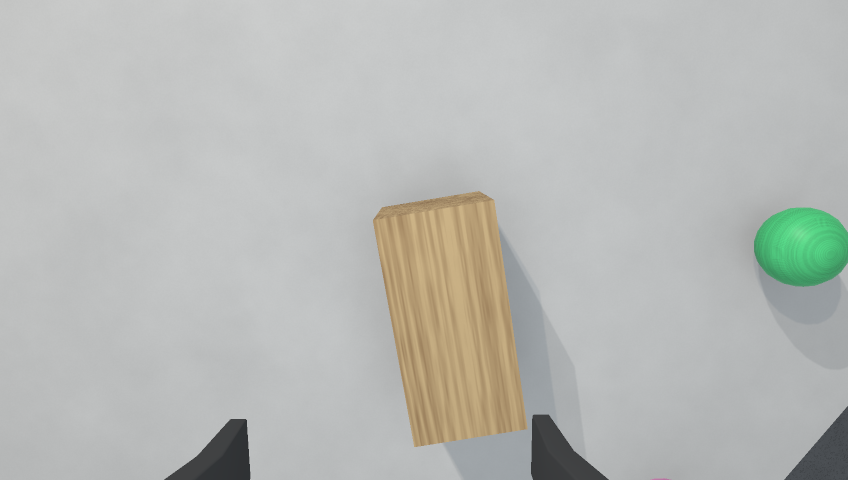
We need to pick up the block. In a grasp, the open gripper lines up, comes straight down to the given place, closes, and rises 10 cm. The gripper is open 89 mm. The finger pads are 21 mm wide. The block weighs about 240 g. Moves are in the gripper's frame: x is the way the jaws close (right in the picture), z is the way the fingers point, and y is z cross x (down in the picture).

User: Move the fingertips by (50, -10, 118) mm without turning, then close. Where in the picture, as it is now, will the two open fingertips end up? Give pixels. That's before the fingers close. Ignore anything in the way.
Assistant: (411, 308) and (578, 306)

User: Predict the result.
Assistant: A finger hits the block on the way in.

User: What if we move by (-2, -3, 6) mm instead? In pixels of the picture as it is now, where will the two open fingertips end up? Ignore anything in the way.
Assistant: (248, 429) and (521, 425)
